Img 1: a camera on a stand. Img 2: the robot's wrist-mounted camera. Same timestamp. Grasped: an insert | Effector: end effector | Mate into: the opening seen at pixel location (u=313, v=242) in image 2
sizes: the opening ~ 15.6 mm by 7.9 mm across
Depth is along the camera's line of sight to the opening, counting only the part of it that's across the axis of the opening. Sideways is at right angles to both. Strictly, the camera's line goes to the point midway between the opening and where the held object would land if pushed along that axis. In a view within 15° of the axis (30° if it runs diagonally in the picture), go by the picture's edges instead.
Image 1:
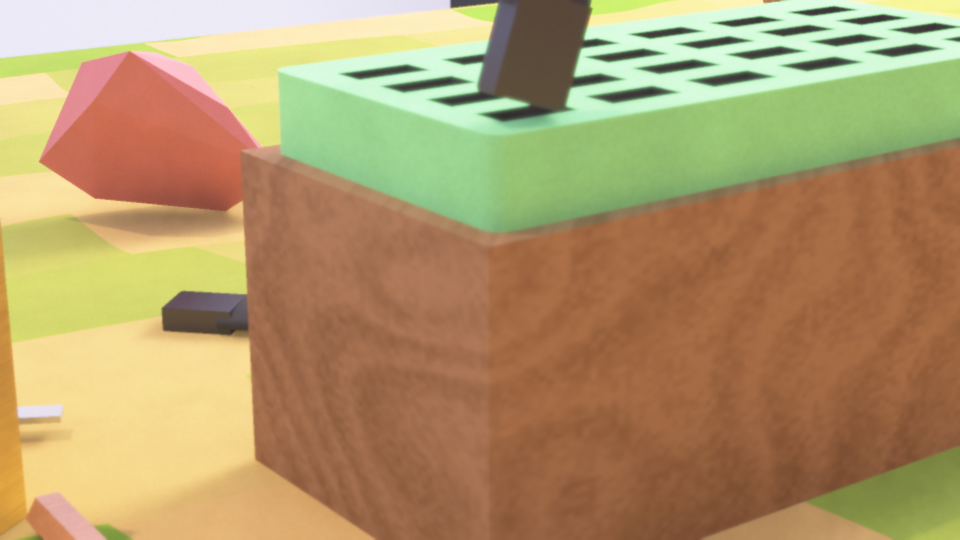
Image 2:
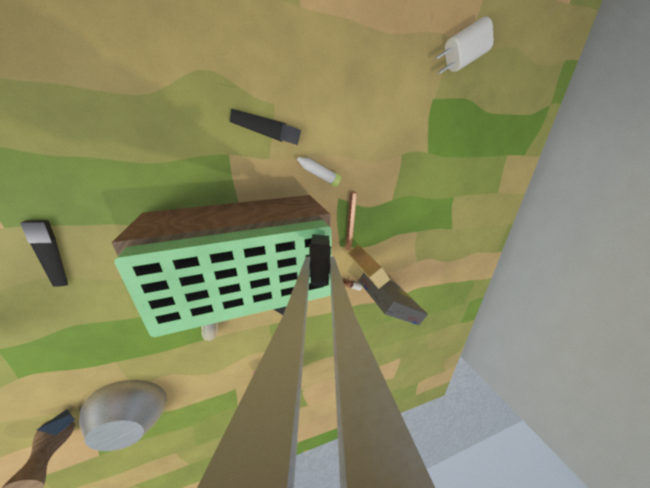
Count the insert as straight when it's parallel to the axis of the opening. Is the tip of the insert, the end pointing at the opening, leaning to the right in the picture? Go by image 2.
Yes

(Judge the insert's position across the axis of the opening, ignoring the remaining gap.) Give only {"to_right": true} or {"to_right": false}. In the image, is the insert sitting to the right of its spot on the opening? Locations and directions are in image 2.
{"to_right": true}

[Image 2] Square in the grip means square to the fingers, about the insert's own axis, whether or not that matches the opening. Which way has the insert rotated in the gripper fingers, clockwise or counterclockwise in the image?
Clockwise

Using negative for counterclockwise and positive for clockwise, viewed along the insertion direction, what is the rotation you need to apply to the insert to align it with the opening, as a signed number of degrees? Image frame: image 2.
-7°

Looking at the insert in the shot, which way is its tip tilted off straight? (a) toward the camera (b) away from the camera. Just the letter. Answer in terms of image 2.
b

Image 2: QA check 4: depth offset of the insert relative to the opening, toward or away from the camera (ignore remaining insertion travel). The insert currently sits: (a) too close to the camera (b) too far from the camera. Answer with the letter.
a

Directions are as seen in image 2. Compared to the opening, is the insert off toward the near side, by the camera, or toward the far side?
Toward the near side, 1.3 mm.
